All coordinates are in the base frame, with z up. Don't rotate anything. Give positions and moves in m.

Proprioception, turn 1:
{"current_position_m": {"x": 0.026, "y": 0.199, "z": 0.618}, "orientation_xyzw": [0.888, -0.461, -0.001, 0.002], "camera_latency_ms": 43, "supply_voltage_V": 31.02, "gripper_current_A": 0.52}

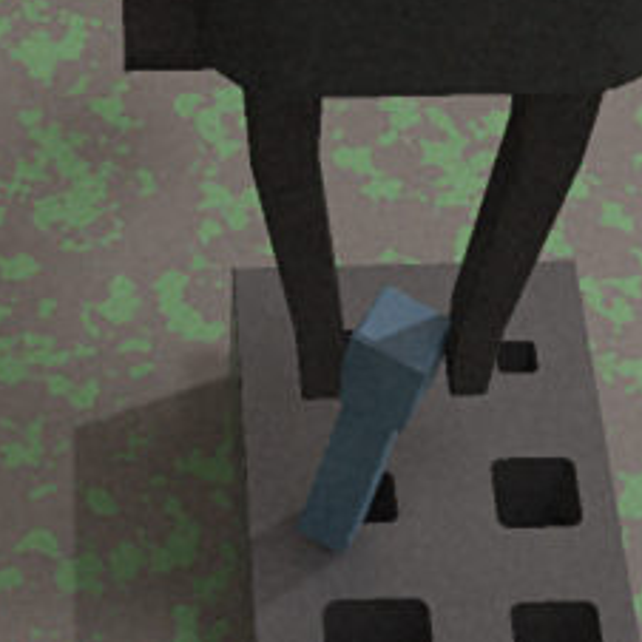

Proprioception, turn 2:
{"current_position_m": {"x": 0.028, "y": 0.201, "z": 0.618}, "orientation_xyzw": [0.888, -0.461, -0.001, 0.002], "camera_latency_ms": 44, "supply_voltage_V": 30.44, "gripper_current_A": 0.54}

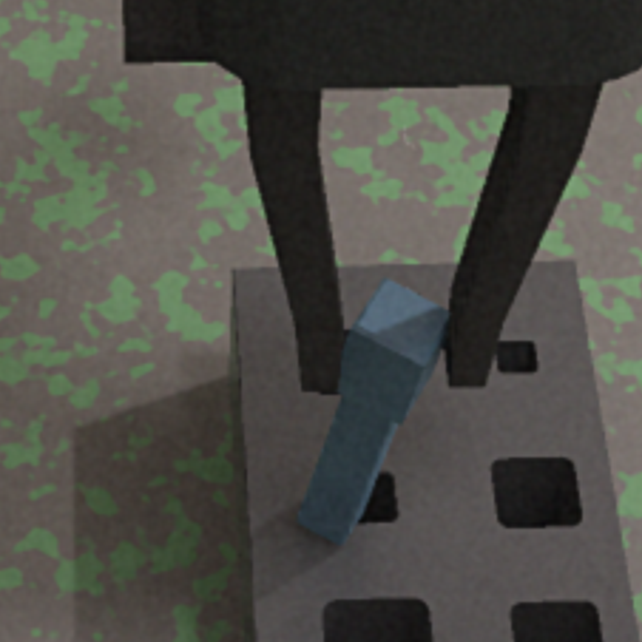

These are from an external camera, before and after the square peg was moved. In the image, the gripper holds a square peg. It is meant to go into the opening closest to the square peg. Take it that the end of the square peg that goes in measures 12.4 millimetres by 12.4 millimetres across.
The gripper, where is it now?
{"x": 0.028, "y": 0.201, "z": 0.618}
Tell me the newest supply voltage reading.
30.44 V
